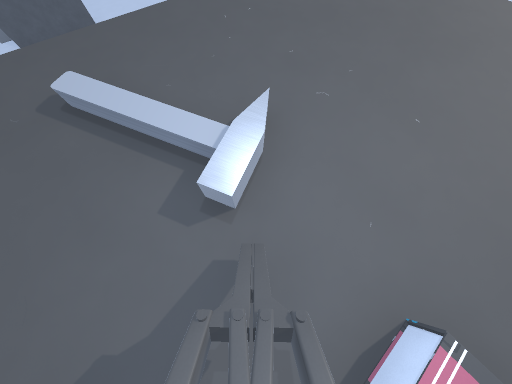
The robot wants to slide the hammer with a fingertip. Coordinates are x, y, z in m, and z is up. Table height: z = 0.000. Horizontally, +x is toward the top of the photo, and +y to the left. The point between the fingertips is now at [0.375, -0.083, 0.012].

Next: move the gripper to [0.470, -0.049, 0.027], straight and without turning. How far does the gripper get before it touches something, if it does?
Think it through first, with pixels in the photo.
Path of the gripper's tip: [252, 249] to [209, 120]
Height above the table: 0.012 m to 0.027 m
After 0.031 m, a finger hits the hammer at [232, 199].
Answer: About 0.031 m
